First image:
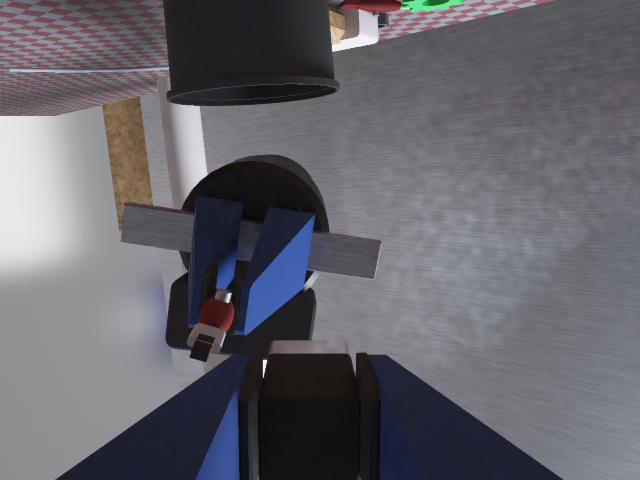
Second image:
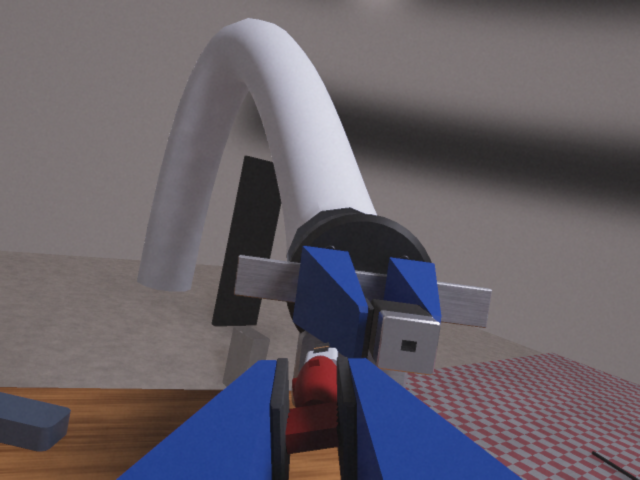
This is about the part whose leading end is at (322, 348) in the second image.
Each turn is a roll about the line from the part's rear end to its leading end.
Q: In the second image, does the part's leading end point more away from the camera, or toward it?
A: away
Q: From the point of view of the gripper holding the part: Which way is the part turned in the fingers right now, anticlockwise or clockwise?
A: anticlockwise
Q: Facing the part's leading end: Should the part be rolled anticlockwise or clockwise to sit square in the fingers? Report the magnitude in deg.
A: 8.5 degrees anticlockwise
